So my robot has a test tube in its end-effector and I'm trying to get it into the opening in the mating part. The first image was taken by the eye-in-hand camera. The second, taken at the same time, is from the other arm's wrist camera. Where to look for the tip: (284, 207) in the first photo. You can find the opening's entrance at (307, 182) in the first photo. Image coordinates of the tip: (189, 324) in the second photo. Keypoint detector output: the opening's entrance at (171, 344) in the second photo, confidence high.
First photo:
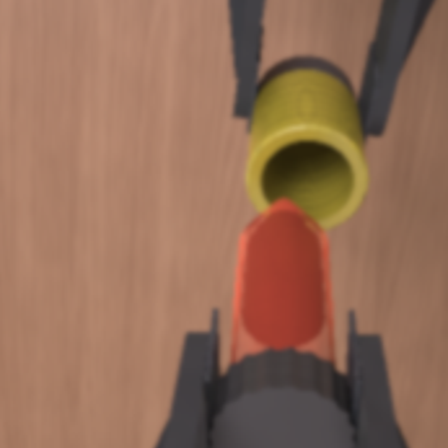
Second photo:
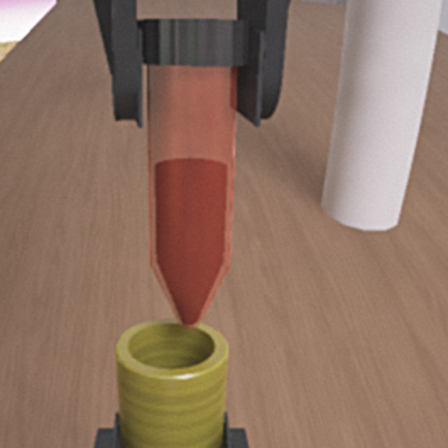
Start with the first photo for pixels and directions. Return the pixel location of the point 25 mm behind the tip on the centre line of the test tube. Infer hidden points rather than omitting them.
(283, 286)

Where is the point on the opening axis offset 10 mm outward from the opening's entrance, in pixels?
(308, 209)

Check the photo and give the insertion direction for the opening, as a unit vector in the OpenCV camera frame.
[0.01, -0.55, 0.83]

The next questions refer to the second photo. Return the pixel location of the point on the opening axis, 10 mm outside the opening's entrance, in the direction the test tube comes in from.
(171, 299)

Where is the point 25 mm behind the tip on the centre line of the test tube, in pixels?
(190, 207)

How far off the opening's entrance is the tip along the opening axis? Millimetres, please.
1.8 mm

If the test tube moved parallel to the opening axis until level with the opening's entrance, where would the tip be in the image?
(188, 332)

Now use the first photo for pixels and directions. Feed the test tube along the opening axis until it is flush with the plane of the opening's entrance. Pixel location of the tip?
(284, 202)

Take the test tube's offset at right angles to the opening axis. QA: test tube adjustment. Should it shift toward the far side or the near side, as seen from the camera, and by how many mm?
Near side, 4.3 mm

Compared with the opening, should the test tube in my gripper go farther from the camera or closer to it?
It should go closer to the camera.

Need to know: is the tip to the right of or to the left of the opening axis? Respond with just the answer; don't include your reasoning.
Left

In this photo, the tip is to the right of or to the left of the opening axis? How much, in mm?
4.3 mm left

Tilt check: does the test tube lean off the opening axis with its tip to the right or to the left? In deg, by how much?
0 degrees

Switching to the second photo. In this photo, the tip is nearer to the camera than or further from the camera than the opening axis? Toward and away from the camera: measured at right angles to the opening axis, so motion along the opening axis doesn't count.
Further
